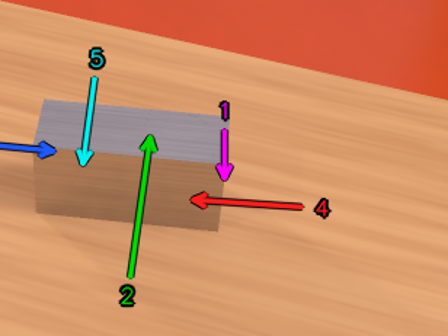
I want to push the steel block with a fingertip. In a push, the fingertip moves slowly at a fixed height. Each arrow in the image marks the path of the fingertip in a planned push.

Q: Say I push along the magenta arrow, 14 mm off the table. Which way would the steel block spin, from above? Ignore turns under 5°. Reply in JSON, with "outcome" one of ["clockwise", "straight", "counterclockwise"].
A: {"outcome": "clockwise"}
